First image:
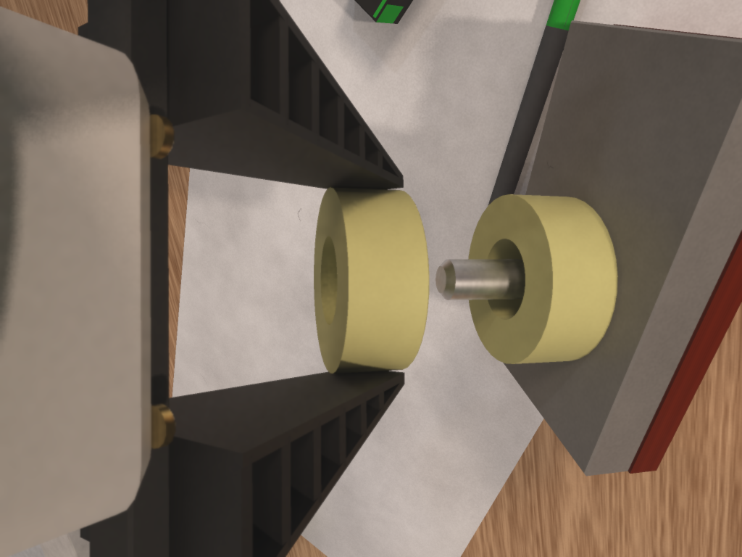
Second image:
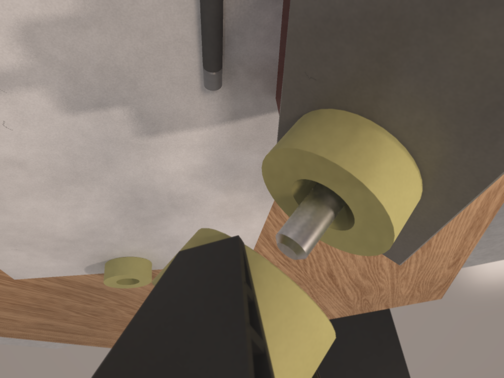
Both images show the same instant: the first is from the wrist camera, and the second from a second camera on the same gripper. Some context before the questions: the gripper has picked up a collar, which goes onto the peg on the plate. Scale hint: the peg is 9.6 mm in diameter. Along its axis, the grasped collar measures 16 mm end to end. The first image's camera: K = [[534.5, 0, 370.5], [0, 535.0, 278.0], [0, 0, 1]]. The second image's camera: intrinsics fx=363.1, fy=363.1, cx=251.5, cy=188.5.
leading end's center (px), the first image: (397, 279)
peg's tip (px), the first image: (440, 279)
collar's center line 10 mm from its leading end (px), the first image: (354, 280)
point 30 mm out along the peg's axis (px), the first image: (313, 280)
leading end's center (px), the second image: (262, 284)
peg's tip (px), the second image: (287, 251)
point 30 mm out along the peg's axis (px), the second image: (209, 354)
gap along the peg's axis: 10.7 mm
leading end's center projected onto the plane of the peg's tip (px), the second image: (287, 251)
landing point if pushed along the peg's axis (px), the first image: (440, 279)

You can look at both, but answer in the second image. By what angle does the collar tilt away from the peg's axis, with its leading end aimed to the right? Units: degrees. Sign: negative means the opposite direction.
0

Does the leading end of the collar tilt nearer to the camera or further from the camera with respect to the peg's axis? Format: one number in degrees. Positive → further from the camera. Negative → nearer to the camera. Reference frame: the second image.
0
